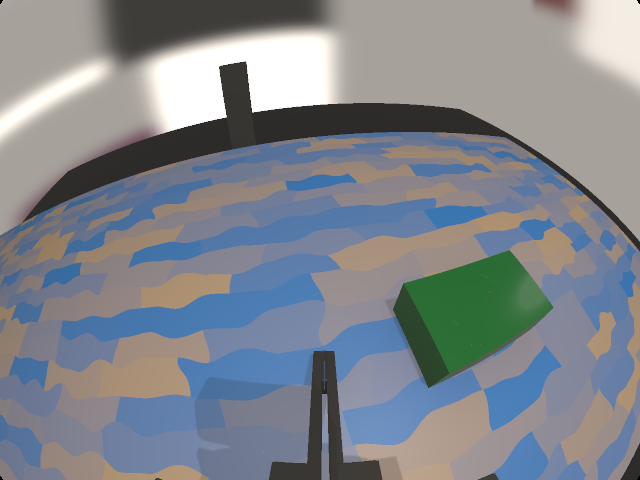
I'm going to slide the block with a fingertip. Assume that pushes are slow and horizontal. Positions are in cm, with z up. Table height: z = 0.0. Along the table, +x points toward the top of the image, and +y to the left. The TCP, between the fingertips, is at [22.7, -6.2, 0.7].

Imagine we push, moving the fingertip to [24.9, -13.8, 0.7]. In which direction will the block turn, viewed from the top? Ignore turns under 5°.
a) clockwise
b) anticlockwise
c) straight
a

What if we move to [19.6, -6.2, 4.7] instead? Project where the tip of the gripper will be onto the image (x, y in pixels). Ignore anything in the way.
[324, 395]

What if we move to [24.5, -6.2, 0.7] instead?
[323, 328]

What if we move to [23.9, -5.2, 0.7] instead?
[306, 337]

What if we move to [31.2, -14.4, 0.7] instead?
[423, 247]

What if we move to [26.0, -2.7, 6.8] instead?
[247, 238]

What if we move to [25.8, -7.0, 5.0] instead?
[338, 265]
